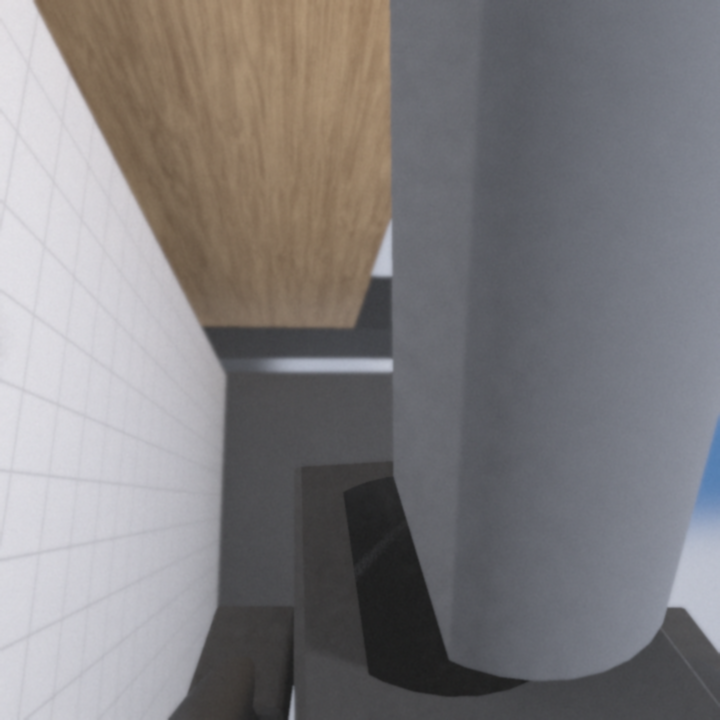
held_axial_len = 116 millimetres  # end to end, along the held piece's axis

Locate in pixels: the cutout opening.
(432,557)

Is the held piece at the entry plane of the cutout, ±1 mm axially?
No

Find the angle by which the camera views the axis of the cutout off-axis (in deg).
47°

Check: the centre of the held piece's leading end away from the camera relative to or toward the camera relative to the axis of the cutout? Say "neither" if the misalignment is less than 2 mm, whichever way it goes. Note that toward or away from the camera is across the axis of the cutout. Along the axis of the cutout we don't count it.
neither

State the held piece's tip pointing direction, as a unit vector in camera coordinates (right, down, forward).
[0.03, 0.92, 0.38]

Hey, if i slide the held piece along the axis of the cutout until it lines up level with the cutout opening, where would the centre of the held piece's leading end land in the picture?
(493,571)

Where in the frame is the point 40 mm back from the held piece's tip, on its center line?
(532,156)

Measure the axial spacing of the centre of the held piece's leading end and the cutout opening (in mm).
4.8 mm

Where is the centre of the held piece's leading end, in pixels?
(498,538)

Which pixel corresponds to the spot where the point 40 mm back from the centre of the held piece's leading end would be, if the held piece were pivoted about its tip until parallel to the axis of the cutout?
(552,156)

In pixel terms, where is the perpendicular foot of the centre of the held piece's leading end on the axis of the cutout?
(435,525)

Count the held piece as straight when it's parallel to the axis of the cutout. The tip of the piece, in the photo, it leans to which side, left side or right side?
right
